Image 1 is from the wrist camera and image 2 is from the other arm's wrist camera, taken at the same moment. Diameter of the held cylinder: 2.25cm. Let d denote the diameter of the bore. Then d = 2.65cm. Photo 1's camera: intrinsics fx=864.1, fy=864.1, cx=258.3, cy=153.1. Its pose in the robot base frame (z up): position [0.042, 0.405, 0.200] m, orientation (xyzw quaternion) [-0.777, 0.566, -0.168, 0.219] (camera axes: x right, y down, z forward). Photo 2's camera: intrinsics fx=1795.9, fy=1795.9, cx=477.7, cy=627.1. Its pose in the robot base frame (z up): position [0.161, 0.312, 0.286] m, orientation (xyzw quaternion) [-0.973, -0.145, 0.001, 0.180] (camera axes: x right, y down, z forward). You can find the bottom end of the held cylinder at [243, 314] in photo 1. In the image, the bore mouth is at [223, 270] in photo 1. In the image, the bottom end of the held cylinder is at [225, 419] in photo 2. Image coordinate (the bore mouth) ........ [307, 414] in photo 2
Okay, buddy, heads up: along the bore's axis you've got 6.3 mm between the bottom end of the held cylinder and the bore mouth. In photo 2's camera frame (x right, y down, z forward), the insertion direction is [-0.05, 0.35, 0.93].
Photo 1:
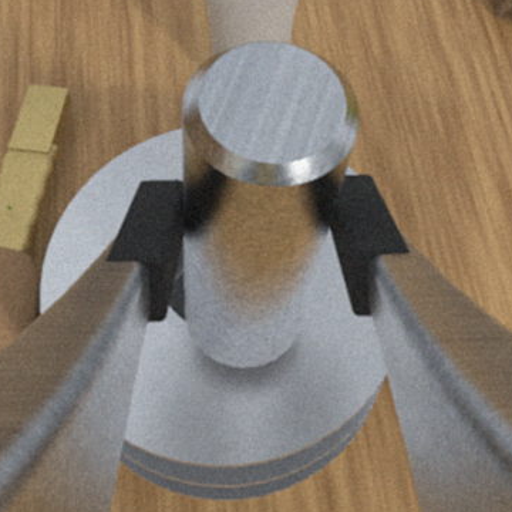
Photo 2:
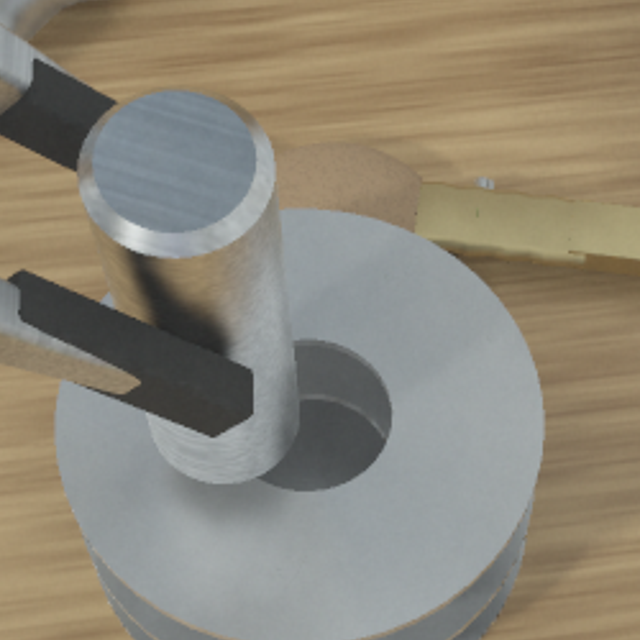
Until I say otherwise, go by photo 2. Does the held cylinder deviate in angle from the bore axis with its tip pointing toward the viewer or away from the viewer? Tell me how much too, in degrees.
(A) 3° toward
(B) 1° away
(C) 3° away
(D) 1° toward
C
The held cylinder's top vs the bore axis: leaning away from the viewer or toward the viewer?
Toward
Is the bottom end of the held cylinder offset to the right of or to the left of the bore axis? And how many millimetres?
Left, 12.4 mm
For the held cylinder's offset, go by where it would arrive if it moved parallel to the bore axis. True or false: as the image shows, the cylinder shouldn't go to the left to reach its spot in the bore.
True
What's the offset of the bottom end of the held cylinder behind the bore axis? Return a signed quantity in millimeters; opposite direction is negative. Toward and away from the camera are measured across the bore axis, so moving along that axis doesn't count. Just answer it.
-2.6
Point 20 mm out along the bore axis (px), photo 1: [220, 226]
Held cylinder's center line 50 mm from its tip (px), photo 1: [260, 185]
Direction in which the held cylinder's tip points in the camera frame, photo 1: [-0.07, 0.53, 0.84]
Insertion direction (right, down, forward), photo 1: [-0.01, 0.53, 0.85]
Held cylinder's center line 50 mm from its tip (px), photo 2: [193, 254]
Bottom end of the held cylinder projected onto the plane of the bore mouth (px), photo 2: [229, 438]
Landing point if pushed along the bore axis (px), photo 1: [243, 325]
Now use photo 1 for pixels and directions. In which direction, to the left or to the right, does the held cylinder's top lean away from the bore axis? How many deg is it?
Right, 3°
